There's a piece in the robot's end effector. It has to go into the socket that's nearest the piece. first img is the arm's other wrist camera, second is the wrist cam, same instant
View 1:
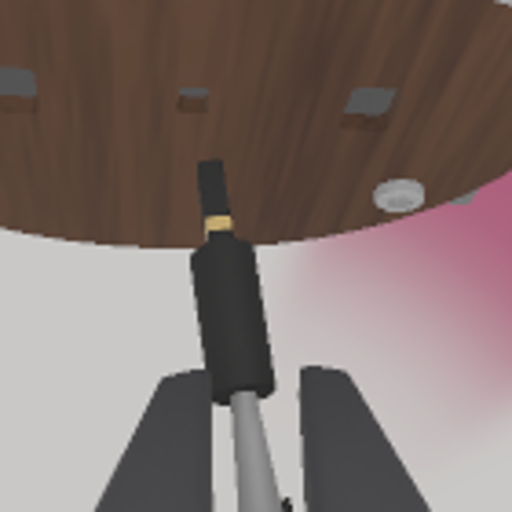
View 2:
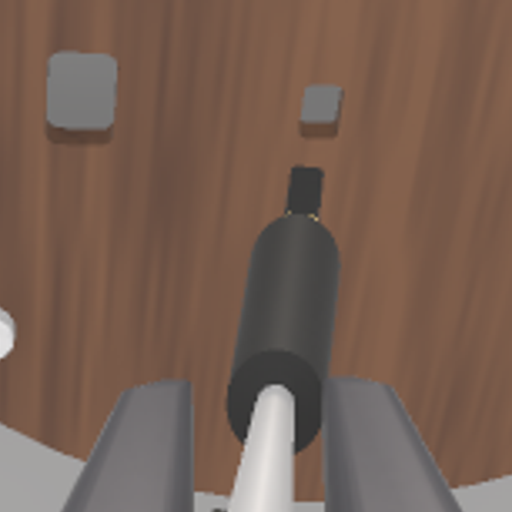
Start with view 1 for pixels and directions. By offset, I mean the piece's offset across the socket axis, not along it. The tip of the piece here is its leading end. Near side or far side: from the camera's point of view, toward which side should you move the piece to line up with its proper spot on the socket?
Far side

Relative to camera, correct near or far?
Far

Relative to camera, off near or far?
Near

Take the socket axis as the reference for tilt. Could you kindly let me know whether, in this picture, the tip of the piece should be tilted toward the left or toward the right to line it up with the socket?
The tip should be tilted toward the right.

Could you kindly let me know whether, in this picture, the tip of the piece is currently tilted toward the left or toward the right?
The tip is tilted toward the left.

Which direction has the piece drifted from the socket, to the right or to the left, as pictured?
It has drifted to the right.

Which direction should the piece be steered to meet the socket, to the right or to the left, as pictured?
It should be steered to the left.

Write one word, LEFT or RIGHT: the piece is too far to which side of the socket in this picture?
RIGHT

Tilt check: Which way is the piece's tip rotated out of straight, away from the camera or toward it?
The tip is rotated 4° toward the camera.
